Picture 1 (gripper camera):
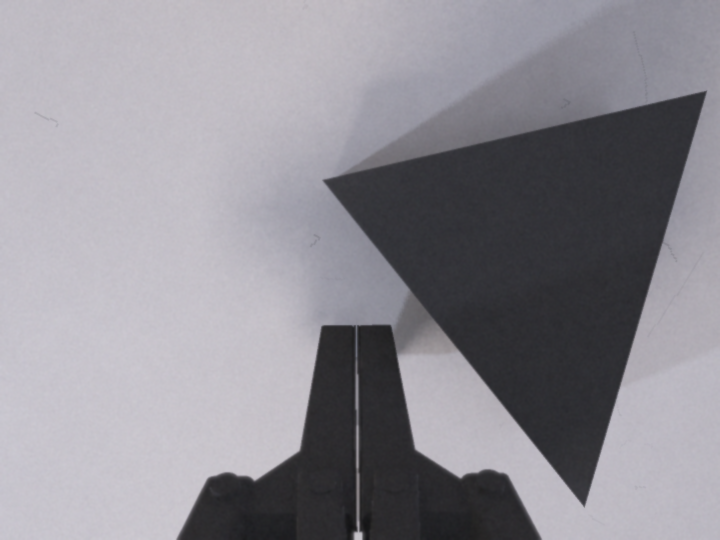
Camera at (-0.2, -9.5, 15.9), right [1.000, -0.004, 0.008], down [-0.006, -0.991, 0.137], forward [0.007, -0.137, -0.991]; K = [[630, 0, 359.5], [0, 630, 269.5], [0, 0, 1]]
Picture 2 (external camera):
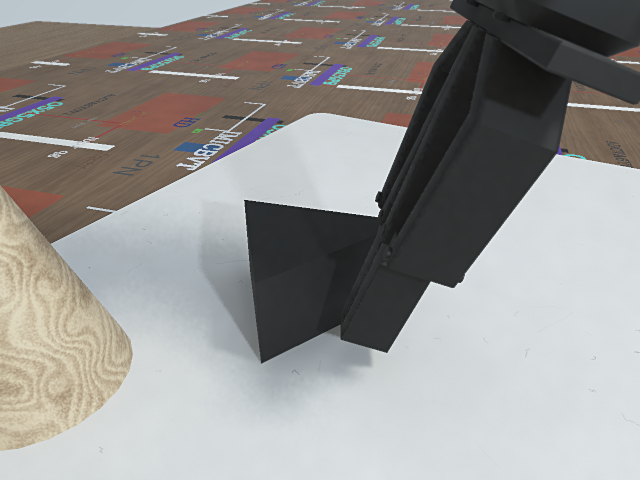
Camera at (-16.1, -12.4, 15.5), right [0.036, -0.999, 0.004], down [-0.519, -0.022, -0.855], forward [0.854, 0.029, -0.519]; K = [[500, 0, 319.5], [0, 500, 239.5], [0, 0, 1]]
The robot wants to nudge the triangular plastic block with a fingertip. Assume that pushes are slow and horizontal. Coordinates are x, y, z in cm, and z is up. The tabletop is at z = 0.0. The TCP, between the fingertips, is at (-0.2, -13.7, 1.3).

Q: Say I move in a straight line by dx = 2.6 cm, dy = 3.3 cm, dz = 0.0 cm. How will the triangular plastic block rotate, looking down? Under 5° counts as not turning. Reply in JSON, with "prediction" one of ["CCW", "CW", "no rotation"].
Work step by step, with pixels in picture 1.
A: The push goes from (356, 361) to (469, 221).
In picture 1, it goes mostly up.
The center of mass is at (510, 254). Projected to the push's height, it's at (502, 250).
The push's line passes left of the center of mass.
Pushing up, left of the center of mass, turns it clockwise.
Answer: {"prediction": "CW"}
